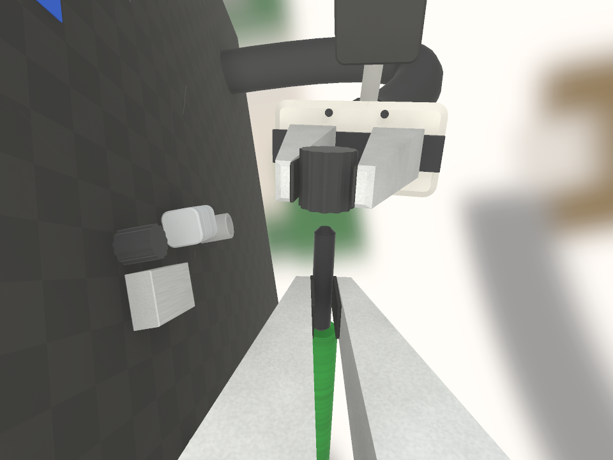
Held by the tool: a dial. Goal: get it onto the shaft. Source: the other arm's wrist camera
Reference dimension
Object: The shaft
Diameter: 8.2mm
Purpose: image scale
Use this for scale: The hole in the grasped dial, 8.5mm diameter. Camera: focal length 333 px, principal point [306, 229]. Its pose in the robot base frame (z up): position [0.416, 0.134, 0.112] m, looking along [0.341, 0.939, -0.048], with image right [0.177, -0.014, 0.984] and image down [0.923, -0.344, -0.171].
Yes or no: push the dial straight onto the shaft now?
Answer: Yes. It's lined up and straight, so push it straight on.

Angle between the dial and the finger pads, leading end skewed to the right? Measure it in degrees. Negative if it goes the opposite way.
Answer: 0

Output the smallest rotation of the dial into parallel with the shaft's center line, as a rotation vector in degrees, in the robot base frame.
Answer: [0, 0, 0]

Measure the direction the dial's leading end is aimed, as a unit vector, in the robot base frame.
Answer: [0.98, 0.00, -0.20]

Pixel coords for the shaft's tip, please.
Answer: [325, 227]

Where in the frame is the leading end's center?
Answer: [326, 205]

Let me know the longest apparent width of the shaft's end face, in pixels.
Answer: 11 px

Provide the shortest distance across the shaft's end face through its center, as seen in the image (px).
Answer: 4 px

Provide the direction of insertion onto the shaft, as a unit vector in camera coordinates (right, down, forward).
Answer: [-0.02, 0.94, 0.34]

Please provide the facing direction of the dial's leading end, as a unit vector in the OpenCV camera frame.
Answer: [-0.02, 0.94, 0.34]

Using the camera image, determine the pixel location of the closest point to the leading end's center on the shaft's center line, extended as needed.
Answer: [326, 205]

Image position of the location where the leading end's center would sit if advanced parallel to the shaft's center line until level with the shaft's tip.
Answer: [325, 227]

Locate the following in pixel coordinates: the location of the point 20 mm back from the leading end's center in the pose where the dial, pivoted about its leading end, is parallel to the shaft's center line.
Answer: [328, 150]
